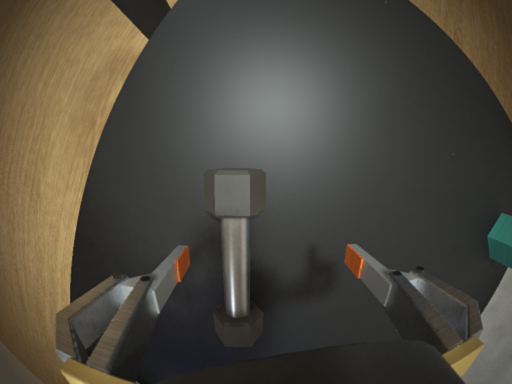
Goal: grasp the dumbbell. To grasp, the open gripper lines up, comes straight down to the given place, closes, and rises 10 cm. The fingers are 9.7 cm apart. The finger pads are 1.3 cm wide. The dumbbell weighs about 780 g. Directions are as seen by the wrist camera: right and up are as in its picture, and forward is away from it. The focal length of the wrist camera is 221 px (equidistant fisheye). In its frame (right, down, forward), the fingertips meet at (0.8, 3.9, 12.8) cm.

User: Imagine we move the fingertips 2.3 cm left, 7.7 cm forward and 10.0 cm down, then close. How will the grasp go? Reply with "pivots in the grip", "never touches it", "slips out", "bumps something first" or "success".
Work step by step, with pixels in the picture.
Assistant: Open fingertips: (196, 321) and (287, 322)
Their height above the table: 1.6 cm
Way in: clear.
The fingers overlap it by 2.8 cm from their tips.
Width at the pads: 4.9 cm
Once gripped, the pads press on it head-on.
Weight: about 780 g
Center of mass: (236, 266), 7.4 cm horizontally from the middle of where it's gripped
That's more twist than the pads can resist.
Answer: pivots in the grip

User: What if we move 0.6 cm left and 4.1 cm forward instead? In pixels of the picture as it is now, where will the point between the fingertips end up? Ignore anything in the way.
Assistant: (258, 241)

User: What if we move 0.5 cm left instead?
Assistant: (260, 257)

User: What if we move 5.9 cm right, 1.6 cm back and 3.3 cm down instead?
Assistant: (365, 309)

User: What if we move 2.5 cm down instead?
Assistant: (268, 294)
